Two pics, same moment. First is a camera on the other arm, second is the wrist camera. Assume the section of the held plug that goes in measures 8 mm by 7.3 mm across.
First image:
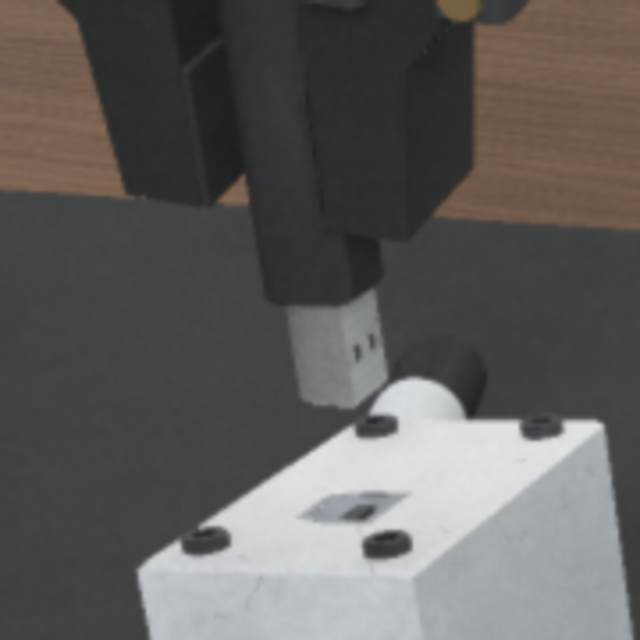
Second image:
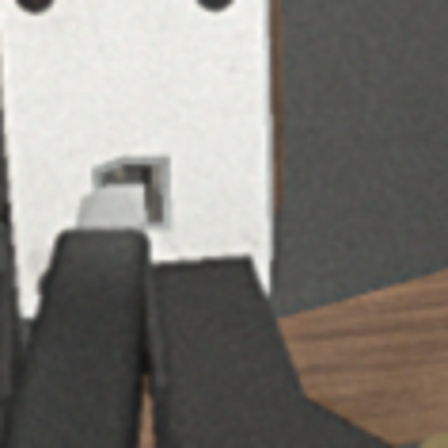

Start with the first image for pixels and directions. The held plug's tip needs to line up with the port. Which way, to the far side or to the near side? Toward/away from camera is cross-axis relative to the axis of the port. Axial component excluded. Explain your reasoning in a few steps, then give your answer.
The first image: tip at (342, 393), port at (351, 507)
The second image: tip at (114, 215), port at (131, 194)
Let g be the gap along the axis, d the offset away from the first image's camera, and s the offset to the right in the first image
s ≈ 1.1 mm
In the first image it looks 12.7 mm out along the axis: 0.95 g + 0.3 d = 12.7
In the second image it looks -1.3 mm across the axis (right is positive): -0.74 d + 0.67 s = -1.3
Solving: g = 12.5 mm, d = 2.8 mm
So: near side
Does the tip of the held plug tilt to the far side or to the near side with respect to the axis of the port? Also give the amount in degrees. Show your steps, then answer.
If it were straight, the held plug would be seen about 75° from end-on
It's seen about 70° from end-on
Its back end leans 75 - 70 = 5° to the near side, so its tip points to the far side
So: 5 degrees to the far side
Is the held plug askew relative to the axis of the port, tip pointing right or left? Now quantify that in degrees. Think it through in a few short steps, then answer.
Tip at (342, 393)
30 mm back along its center line: (300, 130)
If it were straight, that would be at (297, 125)
The difference has a component of 2.5 px right
At about 9.51 px/mm, that's 2.5 / 9.51 = 0.3 mm
Its back end leans asin(0.3 / 30) = 1° that way, so its tip points left
So: 1 degree left
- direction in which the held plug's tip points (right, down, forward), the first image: [0.06, 0.89, 0.44]
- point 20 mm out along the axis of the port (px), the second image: (109, 267)
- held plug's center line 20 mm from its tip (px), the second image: (98, 308)
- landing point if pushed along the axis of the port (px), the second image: (127, 173)
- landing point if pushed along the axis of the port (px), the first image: (360, 498)
